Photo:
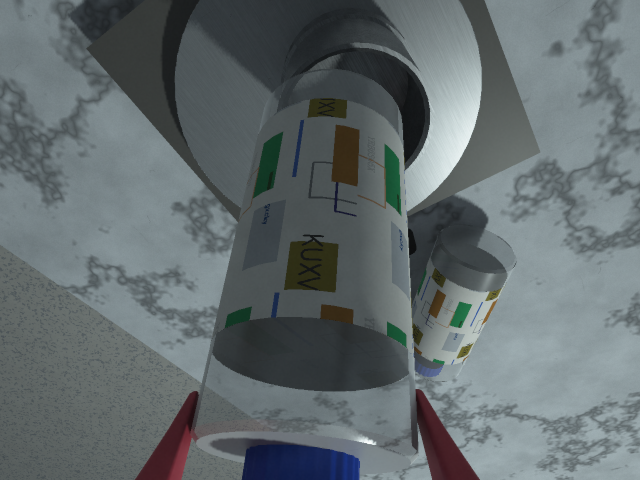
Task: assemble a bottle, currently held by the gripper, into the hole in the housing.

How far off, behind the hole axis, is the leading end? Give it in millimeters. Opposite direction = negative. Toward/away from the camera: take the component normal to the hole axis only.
-5.1
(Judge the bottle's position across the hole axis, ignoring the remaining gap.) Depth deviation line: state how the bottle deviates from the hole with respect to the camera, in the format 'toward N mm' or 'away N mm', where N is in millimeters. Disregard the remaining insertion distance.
toward 5.1 mm
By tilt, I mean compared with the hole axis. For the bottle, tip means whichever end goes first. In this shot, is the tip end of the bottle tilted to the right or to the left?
It's tilted to the right.
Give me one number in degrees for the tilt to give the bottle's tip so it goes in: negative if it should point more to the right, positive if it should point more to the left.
+6.1°
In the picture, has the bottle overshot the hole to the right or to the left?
It has overshot to the left.
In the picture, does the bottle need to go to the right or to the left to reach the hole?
It needs to go to the right.
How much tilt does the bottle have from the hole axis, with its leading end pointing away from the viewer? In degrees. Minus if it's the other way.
-18.3
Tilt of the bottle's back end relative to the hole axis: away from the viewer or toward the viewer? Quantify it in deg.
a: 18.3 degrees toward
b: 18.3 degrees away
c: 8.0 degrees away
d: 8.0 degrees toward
b
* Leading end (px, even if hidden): (331, 127)
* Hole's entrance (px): (354, 126)
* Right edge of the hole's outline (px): (425, 118)
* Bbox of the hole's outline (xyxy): [284, 53, 425, 187]
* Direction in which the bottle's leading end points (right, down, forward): [0.08, -0.81, 0.58]
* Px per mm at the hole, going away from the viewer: 2.0
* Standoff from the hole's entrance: 10.7 mm
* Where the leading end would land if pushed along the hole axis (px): (331, 118)
